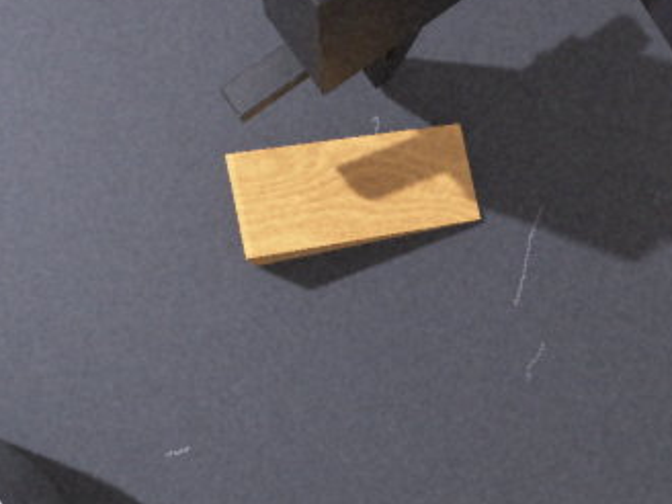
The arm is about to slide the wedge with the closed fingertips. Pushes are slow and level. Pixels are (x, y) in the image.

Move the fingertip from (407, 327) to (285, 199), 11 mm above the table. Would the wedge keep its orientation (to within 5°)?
No.
